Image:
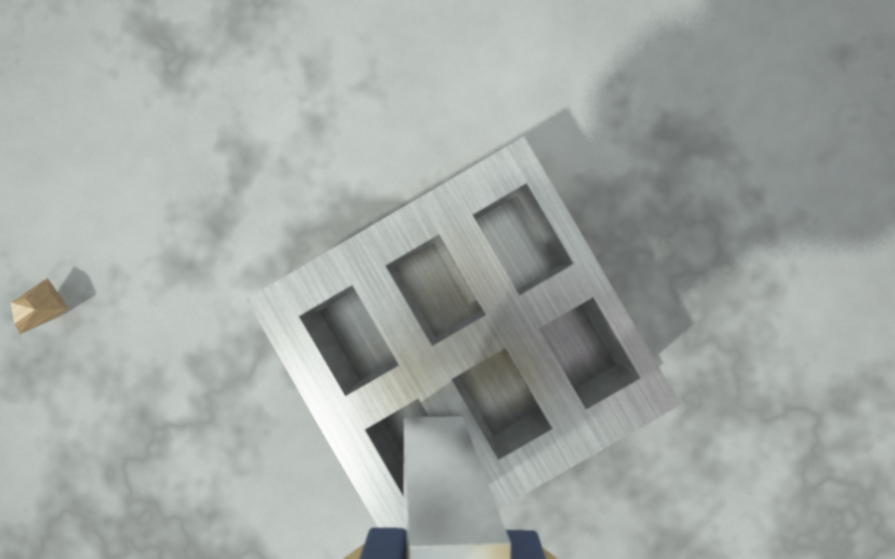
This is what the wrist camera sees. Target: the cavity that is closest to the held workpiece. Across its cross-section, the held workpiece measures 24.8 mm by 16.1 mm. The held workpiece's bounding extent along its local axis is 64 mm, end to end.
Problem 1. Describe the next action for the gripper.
Swing the held workpiece's rear end 7° left and 2° to the near side, pivoting on its leading end. Turn it 31° counterclockwise, as seen from its rear end. Move the held workpiece 5.3 mm left. Then slide it straight in.
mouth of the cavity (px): [414, 454]
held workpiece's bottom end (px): [433, 460]
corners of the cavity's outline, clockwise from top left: [364, 429], [418, 398], [465, 479], [411, 510]
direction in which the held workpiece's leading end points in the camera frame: [-0.09, -0.06, 0.99]
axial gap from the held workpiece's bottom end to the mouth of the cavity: 1.7 mm
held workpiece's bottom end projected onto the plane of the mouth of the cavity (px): [433, 458]
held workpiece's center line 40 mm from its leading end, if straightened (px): [424, 527]
